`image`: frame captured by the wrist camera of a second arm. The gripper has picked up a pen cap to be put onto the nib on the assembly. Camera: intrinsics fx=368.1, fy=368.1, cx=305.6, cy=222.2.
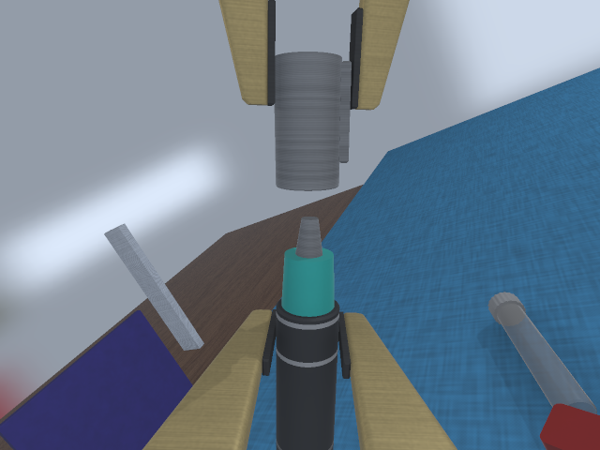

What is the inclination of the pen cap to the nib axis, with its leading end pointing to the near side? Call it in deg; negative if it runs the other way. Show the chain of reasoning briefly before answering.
Leading end at (307, 185)
30 mm back along its center line: (307, 70)
If it were straight, that would be at (309, 70)
The difference has a component of 0.3 px to the near side
At about 0.64 px/mm, that's 0.3 / 0.64 = 0.5 mm
Its back end leans asin(0.5 / 30) = 1° that way, so its leading end points to the far side
Final answer: -1
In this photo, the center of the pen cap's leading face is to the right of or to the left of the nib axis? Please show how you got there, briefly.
Leading end at (307, 185), nib at (309, 218)
Gap along the axis ≈ 7.4 mm
Pushed straight on, it lands at (306, 211)
Its miss has a component of 3.2 px left
Scale that way ≈ 3.66 px/mm
Offset = 3.2 / 3.66 = 0.9 mm
Final answer: left
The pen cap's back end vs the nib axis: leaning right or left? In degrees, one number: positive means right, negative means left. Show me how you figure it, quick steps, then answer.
Leading end at (307, 185)
30 mm back along its center line: (307, 70)
If it were straight, that would be at (309, 70)
The difference has a component of 2.2 px left
At about 3.87 px/mm, that's 2.2 / 3.87 = 0.6 mm
Its back end leans asin(0.6 / 30) = 1° that way, so its leading end points right
Final answer: -1
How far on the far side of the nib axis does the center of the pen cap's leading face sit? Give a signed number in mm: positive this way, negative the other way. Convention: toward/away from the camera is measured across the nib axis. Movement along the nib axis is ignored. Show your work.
Leading end at (307, 185), nib at (309, 218)
Gap along the axis ≈ 7.4 mm
Pushed straight on, it lands at (306, 211)
Its miss has a component of 6.2 px to the far side
Scale that way ≈ 0.79 px/mm
Offset = 6.2 / 0.79 = 7.8 mm
Final answer: 7.8
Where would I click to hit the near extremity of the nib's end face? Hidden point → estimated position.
(309, 220)
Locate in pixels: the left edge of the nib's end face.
(301, 217)
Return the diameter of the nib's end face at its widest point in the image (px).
17 px
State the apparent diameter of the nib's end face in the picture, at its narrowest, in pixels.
4 px
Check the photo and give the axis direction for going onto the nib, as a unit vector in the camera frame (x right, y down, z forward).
[-0.02, 0.97, 0.24]
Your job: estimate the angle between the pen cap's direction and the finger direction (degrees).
2°
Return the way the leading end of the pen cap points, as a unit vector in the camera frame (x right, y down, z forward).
[0.00, 0.97, 0.25]
